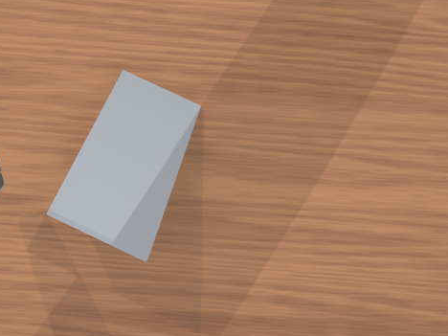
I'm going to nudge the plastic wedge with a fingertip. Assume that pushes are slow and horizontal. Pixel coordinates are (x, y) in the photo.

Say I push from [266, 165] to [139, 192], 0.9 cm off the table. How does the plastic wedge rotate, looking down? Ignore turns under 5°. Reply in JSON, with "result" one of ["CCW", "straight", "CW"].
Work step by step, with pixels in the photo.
In the photo, it goes mostly left.
The center of mass is at [125, 169].
The push's line passes below the center of mass.
Pushing left, below the center of mass, turns it clockwise.
Answer: {"result": "CW"}
